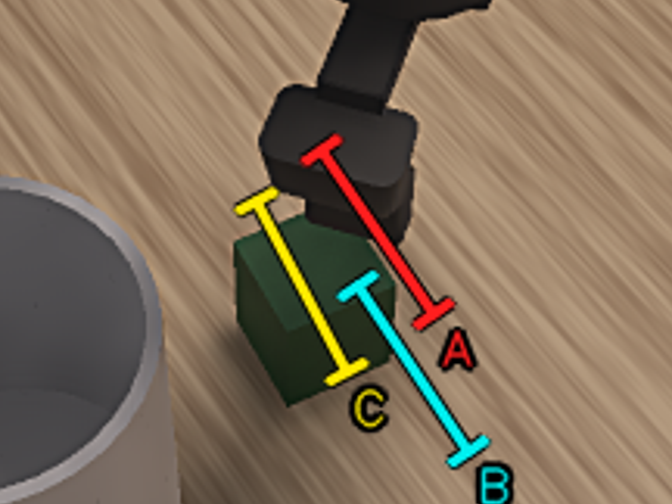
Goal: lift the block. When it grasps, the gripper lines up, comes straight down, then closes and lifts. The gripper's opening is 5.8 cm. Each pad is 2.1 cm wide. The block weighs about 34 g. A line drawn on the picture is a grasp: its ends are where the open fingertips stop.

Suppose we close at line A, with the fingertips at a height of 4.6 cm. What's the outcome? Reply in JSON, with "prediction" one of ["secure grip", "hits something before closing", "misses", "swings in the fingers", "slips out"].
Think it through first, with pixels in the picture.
Open fingertips: (321, 150) and (433, 314)
Way in: clear.
Between the pads: nothing. They close 0.8 cm short of it.
Answer: {"prediction": "misses"}
